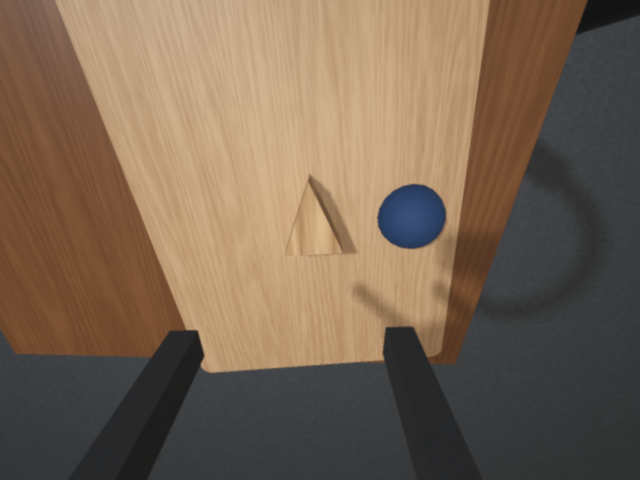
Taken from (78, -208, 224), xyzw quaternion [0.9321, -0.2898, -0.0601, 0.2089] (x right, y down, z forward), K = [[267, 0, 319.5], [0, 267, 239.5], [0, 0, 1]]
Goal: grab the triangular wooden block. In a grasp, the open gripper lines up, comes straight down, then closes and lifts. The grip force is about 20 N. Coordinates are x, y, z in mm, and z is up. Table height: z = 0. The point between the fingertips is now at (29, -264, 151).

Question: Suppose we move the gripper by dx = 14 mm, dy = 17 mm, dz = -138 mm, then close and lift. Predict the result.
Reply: It's held firmly, and lifts cleanly.
